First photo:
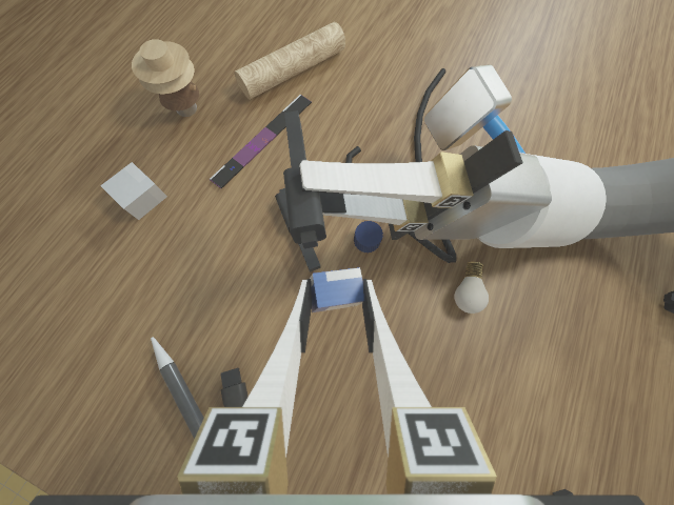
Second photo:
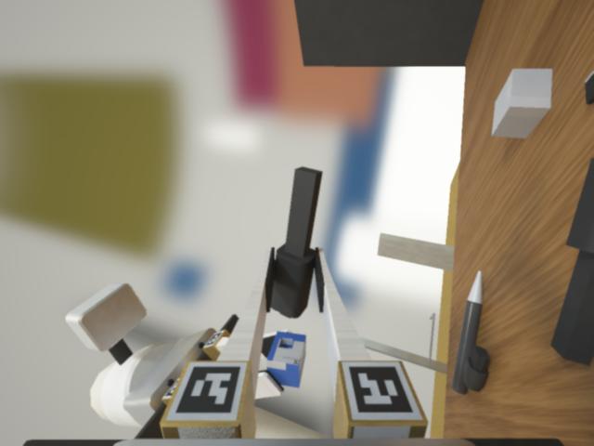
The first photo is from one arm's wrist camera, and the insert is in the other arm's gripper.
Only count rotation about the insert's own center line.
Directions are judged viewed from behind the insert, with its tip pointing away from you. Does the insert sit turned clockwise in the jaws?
yes
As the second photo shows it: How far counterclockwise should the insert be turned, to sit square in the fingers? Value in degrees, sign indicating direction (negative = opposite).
27
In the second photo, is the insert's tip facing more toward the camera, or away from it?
away
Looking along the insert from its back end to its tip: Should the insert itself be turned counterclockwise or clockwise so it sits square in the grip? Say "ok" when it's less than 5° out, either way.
counterclockwise
